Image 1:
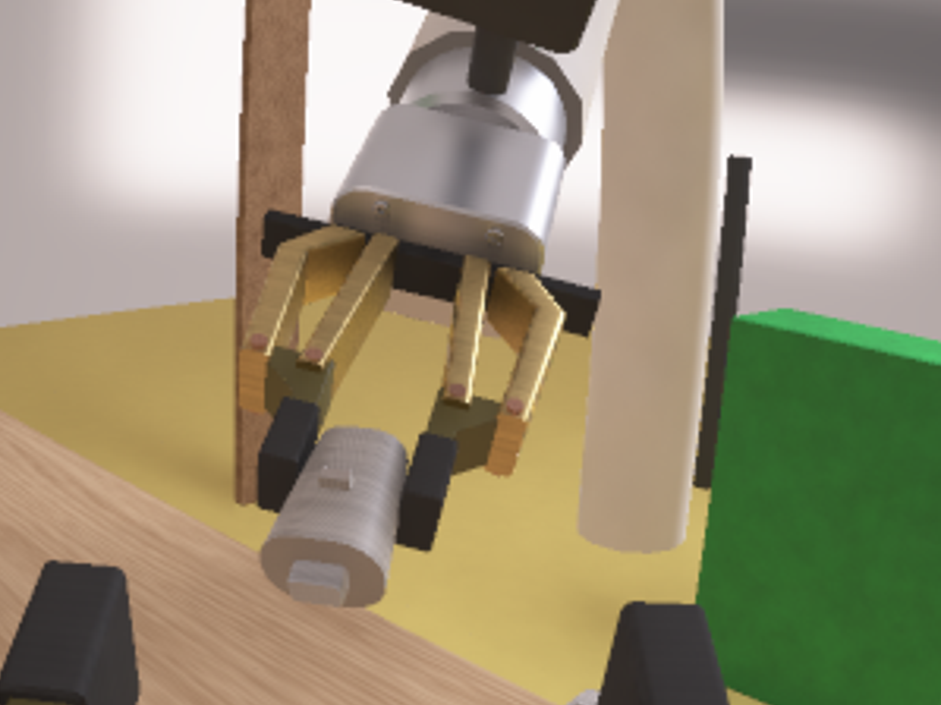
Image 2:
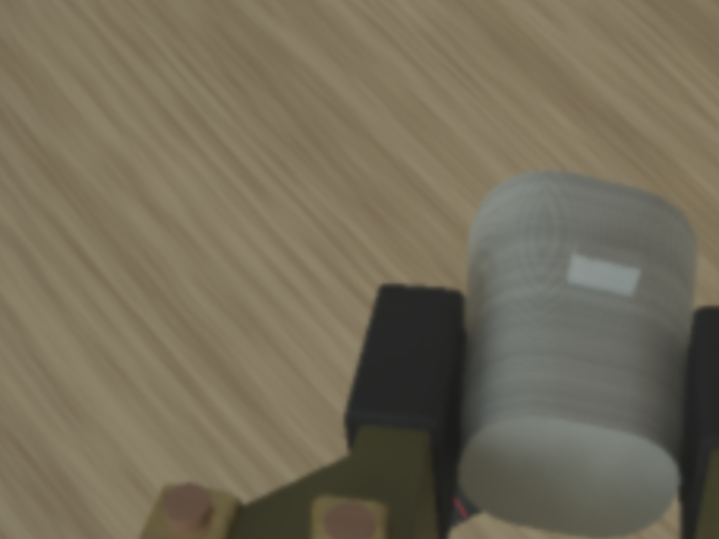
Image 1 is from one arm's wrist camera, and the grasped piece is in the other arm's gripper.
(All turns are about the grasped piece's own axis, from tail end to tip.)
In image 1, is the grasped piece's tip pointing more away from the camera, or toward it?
Toward
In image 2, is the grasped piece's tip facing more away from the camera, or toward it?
Away
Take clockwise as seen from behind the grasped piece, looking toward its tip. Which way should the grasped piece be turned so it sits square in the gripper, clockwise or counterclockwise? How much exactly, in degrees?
Counterclockwise, 11.6 degrees
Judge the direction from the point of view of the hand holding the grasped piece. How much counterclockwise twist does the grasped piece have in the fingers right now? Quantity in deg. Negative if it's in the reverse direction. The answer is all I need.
-11.6
